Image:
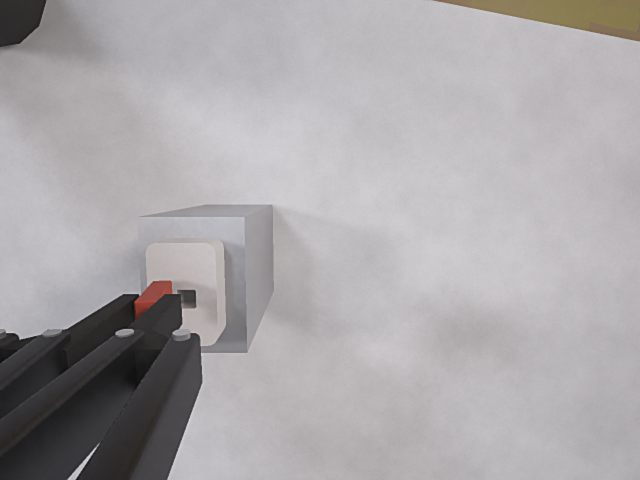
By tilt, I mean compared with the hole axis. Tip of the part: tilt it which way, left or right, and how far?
10° to the right
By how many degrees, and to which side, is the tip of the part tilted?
10° to the left
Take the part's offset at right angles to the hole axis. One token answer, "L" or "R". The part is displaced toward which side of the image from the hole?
L
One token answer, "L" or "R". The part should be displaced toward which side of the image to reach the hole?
R
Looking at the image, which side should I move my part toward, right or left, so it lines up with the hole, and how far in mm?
Right, 8.0 mm
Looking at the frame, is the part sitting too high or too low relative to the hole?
Too high
